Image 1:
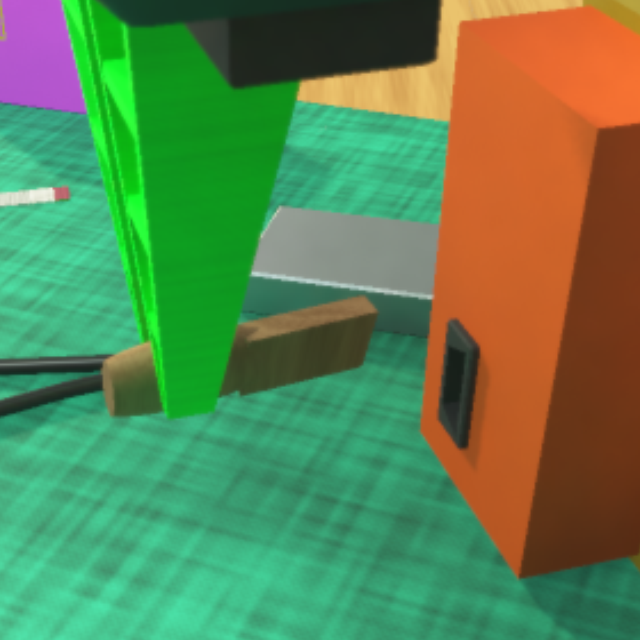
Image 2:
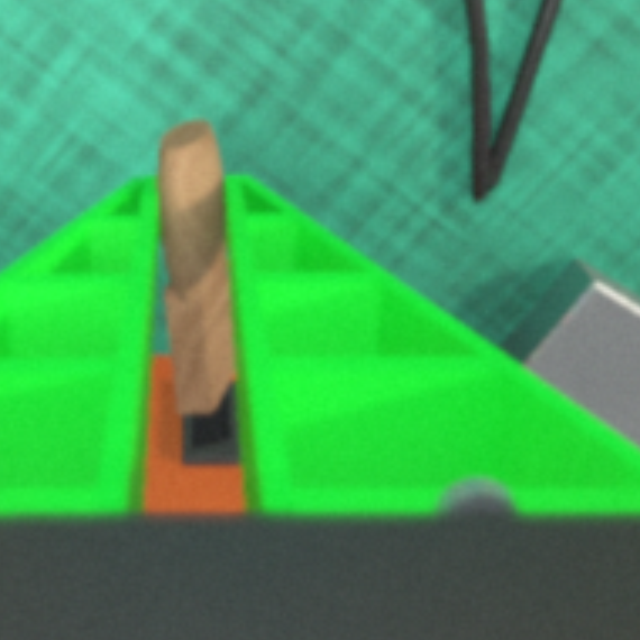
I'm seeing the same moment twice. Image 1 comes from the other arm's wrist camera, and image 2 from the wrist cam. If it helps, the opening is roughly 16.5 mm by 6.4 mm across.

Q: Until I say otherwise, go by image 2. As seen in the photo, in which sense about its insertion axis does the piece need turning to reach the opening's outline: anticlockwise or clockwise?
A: anticlockwise

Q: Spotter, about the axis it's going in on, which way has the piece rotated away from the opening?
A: Clockwise

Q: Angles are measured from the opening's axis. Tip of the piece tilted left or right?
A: Right

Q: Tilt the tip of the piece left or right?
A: Left

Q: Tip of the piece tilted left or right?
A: Right

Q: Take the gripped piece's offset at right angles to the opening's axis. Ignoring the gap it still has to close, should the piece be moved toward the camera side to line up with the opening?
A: No

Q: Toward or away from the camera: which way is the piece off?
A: Toward the camera

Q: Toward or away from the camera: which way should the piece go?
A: Away from the camera
